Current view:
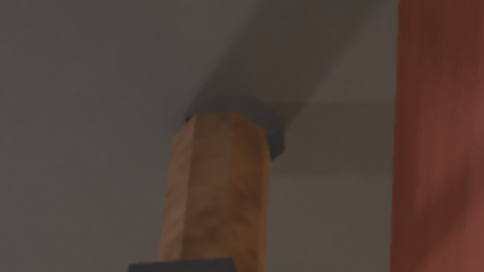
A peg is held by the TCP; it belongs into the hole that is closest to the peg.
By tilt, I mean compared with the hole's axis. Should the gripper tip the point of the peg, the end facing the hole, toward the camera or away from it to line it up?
Away from it
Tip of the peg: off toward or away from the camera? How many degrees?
Toward, 3.5°
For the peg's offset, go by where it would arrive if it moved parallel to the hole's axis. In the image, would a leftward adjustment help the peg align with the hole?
No
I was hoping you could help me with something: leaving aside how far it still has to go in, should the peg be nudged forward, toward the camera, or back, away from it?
forward
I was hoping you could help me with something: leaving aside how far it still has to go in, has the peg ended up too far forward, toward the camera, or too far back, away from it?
back
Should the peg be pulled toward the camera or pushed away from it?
pulled
